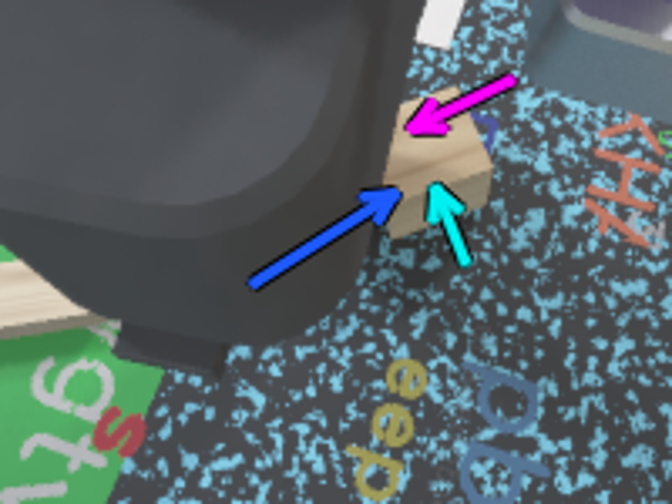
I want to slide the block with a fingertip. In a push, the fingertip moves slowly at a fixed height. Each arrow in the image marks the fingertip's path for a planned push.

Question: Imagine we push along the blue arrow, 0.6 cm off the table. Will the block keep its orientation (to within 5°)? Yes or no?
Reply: Yes
